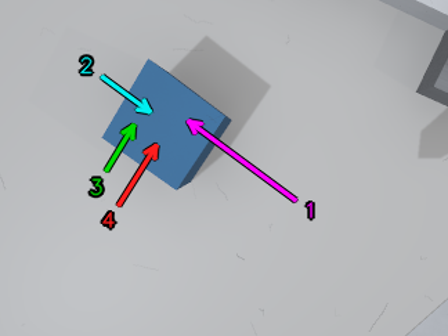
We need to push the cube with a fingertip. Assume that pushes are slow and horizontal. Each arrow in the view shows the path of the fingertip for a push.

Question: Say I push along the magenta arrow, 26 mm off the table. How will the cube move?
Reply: It slides, and turns counterclockwise by about 30° (seen from above).
